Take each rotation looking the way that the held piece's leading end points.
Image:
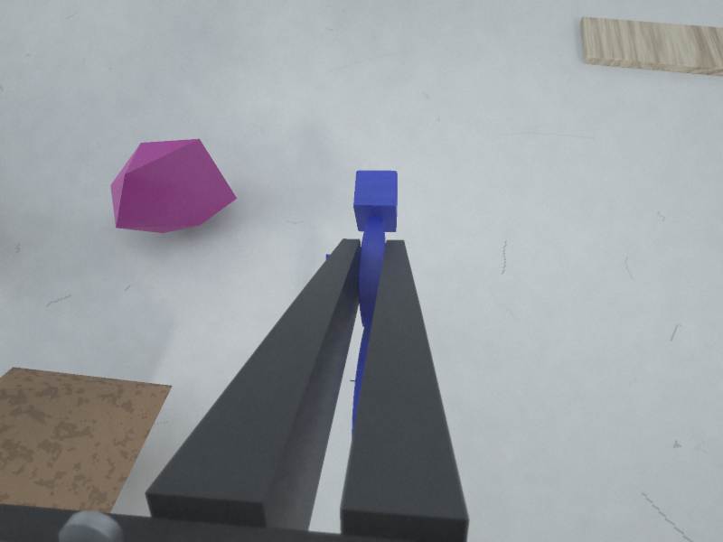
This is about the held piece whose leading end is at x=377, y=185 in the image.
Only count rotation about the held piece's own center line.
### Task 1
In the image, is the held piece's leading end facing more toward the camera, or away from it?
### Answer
away
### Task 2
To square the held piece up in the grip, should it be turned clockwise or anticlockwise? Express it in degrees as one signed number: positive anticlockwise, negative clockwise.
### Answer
0
